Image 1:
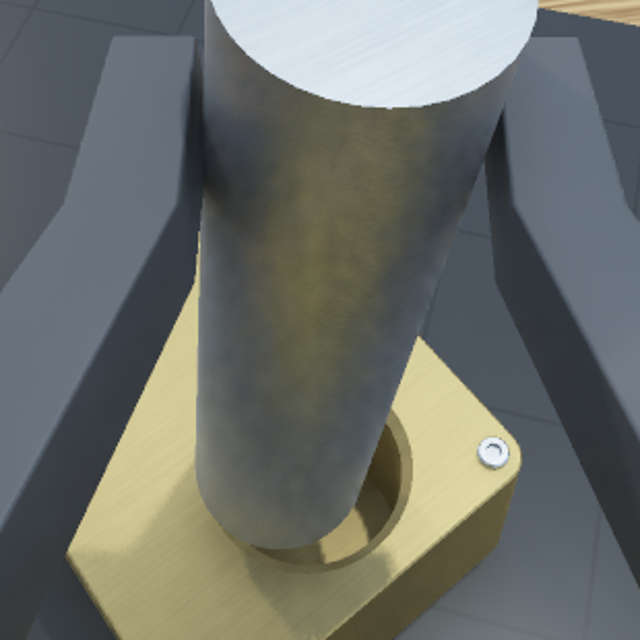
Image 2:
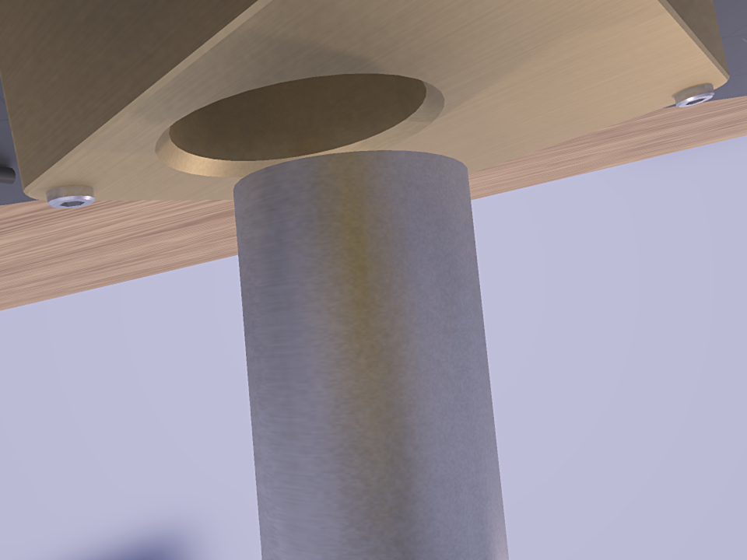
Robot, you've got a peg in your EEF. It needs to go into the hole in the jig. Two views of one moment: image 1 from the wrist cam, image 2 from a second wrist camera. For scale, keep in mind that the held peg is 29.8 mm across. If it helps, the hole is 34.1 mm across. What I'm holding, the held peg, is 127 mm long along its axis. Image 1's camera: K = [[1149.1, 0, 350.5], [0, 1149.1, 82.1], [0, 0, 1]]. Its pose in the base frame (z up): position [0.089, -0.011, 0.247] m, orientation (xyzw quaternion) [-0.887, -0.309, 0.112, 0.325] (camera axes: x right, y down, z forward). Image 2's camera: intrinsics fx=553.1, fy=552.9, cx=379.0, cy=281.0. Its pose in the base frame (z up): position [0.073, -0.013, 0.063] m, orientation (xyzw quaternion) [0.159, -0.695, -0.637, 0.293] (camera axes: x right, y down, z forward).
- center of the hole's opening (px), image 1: (309, 465)
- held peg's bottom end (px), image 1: (280, 461)
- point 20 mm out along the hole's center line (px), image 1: (306, 420)
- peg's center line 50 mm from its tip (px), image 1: (303, 341)
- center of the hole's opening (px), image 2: (305, 136)
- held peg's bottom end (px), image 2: (352, 186)
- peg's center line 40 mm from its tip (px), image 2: (381, 501)
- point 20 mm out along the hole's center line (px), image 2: (335, 281)
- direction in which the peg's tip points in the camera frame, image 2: [-0.09, -0.99, 0.06]
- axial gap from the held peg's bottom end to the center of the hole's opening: 8.5 mm
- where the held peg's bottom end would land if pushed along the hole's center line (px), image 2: (338, 122)
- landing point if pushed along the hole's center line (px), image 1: (282, 479)
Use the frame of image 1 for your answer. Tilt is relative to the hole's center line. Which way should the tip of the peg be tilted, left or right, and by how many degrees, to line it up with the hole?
Right, 6.1 degrees
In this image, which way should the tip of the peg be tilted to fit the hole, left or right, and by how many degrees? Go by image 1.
Right, 6.1 degrees
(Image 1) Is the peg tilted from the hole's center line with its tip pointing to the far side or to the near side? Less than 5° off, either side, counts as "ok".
ok
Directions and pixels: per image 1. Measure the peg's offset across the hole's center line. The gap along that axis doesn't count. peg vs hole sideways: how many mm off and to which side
5.1 mm, left
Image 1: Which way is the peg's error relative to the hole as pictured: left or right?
Left
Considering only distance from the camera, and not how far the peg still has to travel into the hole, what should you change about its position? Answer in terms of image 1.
Move it farther from the camera
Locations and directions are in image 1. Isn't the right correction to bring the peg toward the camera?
No
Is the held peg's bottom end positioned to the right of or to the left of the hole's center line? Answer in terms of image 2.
right
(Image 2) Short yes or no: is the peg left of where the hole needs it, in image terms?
No
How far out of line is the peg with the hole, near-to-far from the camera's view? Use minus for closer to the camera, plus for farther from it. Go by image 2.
-2.9 mm
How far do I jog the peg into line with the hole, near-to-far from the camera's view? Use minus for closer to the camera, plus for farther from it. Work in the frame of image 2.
+2.9 mm
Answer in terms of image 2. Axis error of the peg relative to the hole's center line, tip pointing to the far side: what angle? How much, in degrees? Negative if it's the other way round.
+2.4
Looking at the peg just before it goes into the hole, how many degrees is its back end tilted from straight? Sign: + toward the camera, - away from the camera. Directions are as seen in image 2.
+2.4°
